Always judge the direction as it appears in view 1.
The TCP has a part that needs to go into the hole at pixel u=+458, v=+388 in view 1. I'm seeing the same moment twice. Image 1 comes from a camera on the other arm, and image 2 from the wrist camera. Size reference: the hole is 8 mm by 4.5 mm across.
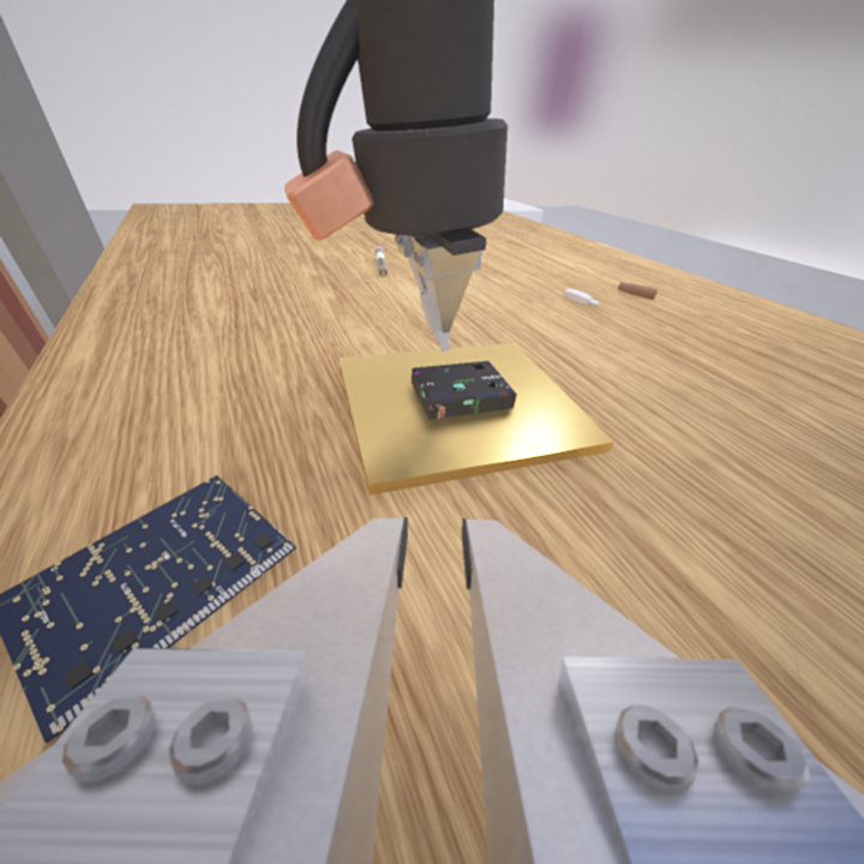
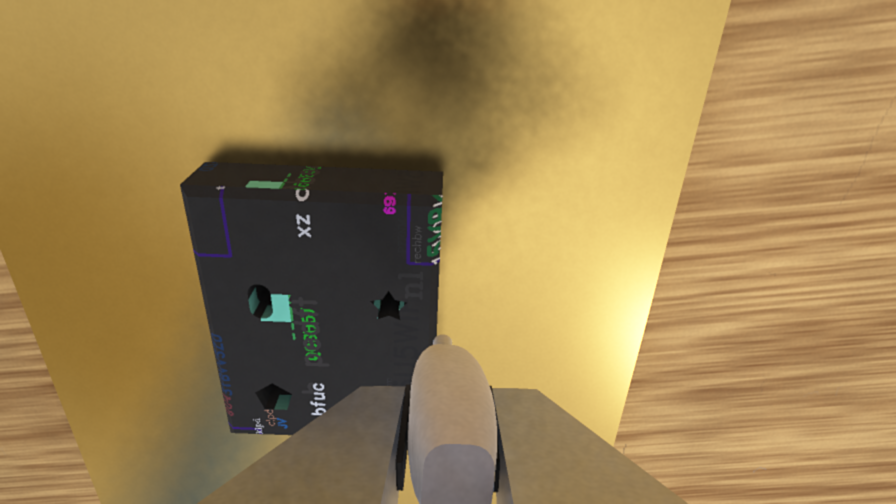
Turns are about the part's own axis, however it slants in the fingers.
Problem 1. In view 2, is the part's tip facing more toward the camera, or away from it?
away
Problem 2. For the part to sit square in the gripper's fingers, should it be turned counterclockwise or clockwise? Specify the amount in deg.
counterclockwise, 3 degrees
